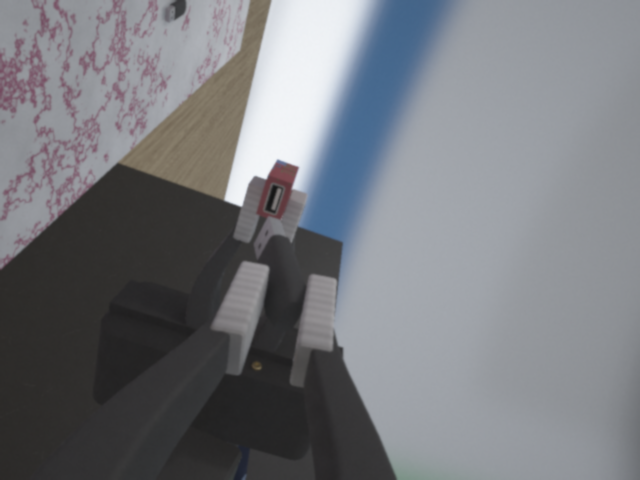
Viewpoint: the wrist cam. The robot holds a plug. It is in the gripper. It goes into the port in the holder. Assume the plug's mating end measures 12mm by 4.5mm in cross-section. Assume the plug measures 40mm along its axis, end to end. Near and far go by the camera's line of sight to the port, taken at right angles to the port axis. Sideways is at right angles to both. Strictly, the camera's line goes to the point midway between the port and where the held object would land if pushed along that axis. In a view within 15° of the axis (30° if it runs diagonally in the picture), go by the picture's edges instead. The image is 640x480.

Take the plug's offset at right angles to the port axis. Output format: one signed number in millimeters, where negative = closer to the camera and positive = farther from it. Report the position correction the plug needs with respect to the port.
1
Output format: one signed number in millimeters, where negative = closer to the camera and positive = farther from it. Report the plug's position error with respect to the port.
-1
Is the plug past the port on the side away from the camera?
No
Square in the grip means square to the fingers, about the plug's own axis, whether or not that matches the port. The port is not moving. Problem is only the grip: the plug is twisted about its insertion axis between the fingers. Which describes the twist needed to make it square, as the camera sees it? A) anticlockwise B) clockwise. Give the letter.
A
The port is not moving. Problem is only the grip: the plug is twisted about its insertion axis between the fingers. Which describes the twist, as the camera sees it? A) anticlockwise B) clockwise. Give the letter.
B
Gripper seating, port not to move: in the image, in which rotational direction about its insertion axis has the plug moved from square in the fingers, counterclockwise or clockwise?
Clockwise
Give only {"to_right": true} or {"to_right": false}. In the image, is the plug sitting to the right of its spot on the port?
{"to_right": true}
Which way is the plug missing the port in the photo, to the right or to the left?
It's missing it to the right.
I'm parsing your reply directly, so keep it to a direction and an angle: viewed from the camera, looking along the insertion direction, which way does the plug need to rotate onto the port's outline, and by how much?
counterclockwise 9°
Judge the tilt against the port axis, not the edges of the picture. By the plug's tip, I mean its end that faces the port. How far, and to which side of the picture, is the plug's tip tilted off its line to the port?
20° to the left
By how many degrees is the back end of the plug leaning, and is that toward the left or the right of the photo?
20°, toward the right.
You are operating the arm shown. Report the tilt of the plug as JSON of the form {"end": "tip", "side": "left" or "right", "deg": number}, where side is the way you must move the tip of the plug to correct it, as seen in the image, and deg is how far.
{"end": "tip", "side": "right", "deg": 20}
